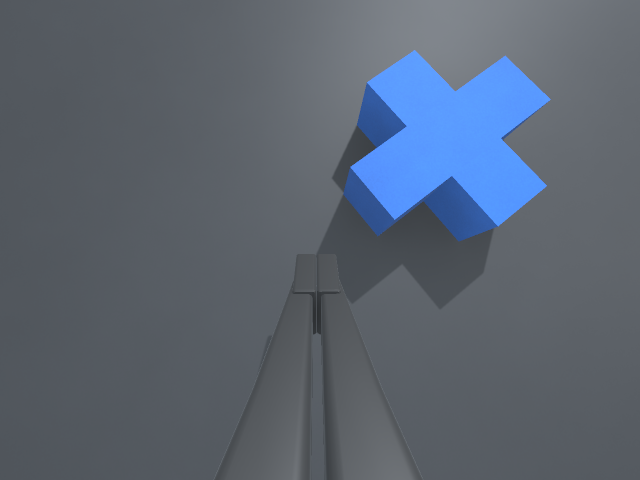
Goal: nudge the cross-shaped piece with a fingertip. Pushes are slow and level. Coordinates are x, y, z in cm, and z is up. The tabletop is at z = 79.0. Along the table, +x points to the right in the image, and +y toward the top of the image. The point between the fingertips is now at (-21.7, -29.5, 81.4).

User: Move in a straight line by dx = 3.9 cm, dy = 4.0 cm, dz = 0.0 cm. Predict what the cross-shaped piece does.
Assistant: It slides along with almost no turn.

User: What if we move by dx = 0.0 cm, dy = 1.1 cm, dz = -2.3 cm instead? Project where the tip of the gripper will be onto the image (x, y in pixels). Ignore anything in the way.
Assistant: (316, 255)

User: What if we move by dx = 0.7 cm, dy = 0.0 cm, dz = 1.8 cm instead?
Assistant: (336, 270)

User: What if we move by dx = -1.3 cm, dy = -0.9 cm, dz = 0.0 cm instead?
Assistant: (281, 296)

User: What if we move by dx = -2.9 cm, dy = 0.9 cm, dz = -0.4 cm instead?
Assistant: (245, 251)
